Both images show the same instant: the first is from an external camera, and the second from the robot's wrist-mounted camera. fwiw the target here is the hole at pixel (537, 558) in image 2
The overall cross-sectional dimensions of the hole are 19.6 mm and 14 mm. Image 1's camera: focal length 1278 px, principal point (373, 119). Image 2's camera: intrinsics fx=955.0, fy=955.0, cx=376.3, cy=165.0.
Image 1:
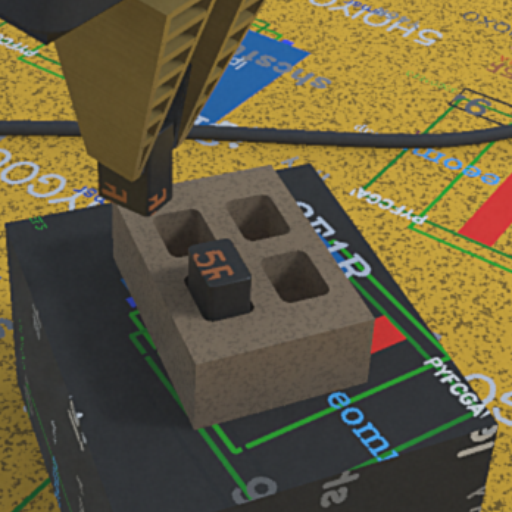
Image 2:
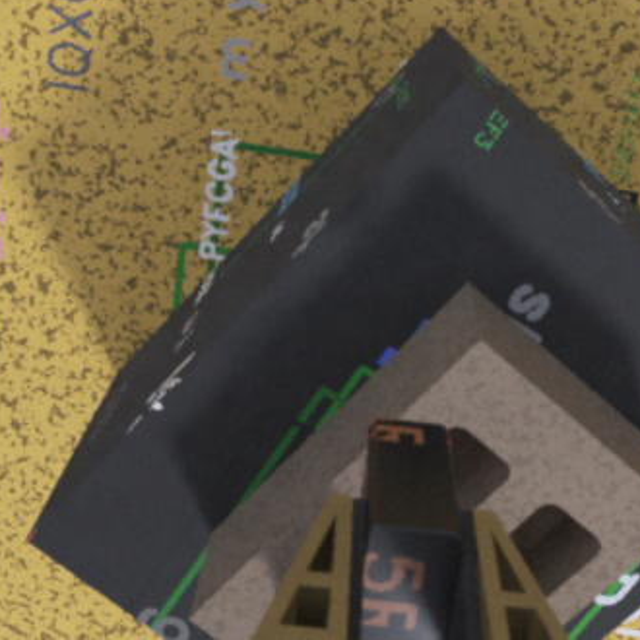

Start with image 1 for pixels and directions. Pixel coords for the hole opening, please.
(257, 217)
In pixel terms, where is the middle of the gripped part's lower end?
(135, 196)
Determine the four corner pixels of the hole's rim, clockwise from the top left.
(222, 202), (267, 193), (293, 232), (246, 242)
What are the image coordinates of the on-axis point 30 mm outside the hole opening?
(262, 129)
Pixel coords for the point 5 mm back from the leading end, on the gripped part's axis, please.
(135, 181)
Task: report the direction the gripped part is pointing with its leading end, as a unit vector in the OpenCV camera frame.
[-0.09, 0.83, 0.54]
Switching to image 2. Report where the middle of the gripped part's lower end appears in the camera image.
(403, 471)
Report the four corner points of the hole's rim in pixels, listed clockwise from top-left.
(467, 570), (549, 498), (607, 546), (525, 616)
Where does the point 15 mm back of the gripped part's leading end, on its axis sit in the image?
(405, 537)
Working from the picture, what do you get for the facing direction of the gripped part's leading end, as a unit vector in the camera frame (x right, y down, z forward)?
[0.01, -0.28, 0.96]
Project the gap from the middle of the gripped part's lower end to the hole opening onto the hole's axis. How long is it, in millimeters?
13.0 mm
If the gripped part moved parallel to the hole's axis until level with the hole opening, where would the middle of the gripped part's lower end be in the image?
(401, 424)
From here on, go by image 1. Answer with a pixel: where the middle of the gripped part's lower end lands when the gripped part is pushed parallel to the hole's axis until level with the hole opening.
(135, 234)
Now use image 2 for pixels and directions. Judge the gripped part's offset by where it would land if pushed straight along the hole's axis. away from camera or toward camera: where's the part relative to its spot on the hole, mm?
toward camera, 29.0 mm
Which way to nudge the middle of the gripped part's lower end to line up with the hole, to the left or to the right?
Right
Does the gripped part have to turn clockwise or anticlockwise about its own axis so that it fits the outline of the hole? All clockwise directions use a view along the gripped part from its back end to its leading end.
Clockwise
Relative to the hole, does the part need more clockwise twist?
Yes.
